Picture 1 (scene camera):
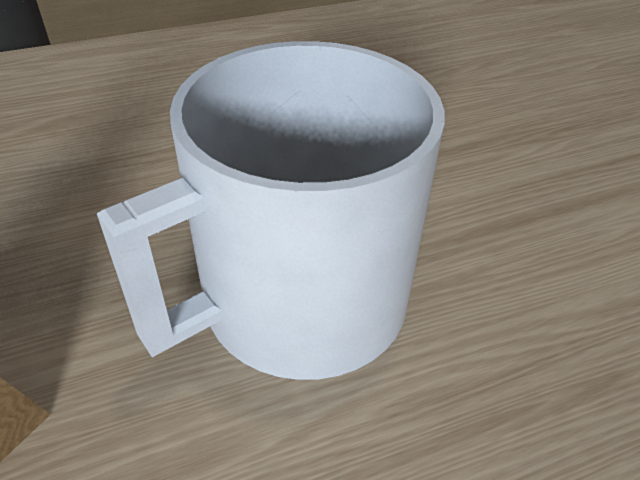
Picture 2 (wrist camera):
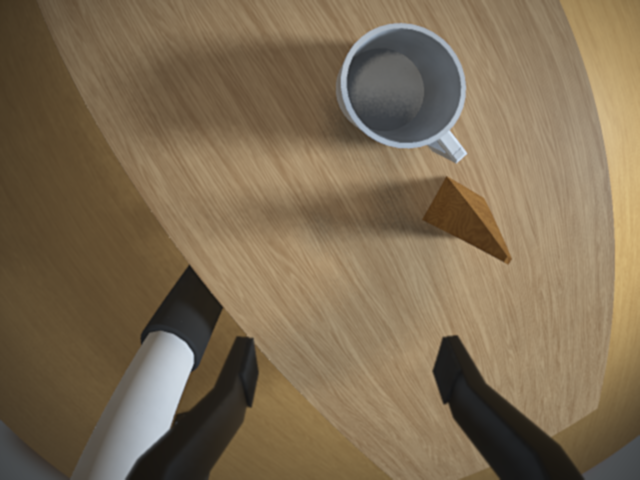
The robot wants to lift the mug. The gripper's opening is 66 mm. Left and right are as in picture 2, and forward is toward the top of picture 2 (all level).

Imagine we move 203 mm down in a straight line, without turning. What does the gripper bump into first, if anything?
Nothing
